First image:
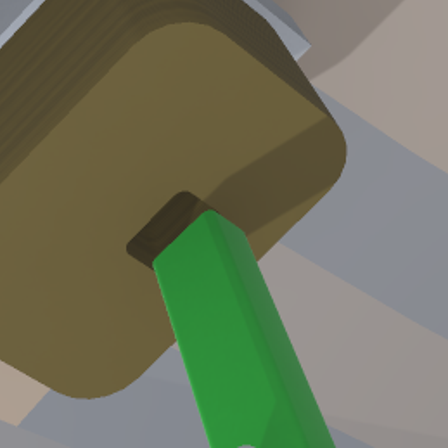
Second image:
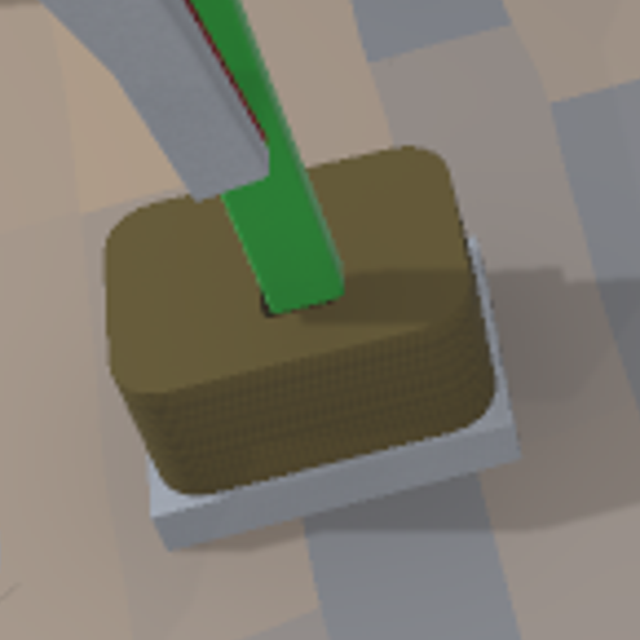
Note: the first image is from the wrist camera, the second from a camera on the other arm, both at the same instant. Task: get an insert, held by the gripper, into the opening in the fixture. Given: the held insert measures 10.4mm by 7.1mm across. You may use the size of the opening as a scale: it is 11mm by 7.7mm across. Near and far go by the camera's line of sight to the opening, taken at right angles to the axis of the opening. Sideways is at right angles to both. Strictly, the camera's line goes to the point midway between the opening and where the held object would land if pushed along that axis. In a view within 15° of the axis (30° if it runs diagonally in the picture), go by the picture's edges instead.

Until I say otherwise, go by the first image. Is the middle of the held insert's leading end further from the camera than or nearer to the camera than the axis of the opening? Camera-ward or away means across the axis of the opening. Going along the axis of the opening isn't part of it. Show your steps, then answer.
The first image: tip at [198, 249], opening at [174, 233]
The second image: tip at [306, 285], opening at [299, 288]
Let g be the gap along the axis, d the offset away from the first image's camera, and s the offset to the right in the first image
s ≈ 2.1 mm
In the first image it looks 2.8 mm out along the axis: 0.64 g + 0.77 d - 0.01 s = 2.8
In the second image it looks 0.1 mm out along the axis: 0.63 g - 0.62 d - 0.47 s = 0.1
Solving: g = 2.9 mm, d = 1.2 mm
Answer: further

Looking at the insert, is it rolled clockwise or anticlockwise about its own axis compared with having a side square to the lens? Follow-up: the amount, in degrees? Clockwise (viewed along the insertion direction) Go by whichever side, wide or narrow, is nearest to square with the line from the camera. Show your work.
Across its tip, its midline runs from [169, 277] to [228, 220]
Square to the camera, that would run from [158, 264] to [239, 234]
So it's rolled about 29° anticlockwise
Answer: 29 degrees anticlockwise

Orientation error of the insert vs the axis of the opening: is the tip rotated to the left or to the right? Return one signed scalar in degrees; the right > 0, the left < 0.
1

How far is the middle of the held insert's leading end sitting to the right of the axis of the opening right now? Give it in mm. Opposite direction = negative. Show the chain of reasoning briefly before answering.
Tip at [198, 249], opening at [174, 233]
Gap along the axis ≈ 2.9 mm
Pushed straight in, it lands at [192, 234]
Its miss has a component of 17.1 px to the right
Scale that way ≈ 8.21 px/mm
Offset = 17.1 / 8.21 = 2.1 mm
Answer: 2.1
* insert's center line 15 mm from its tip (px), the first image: [232, 340]
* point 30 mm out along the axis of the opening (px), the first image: [245, 420]
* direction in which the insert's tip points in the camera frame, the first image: [-0.19, -0.41, 0.89]
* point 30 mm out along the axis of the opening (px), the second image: [252, 151]
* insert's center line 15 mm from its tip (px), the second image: [279, 220]
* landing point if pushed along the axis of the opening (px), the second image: [310, 297]
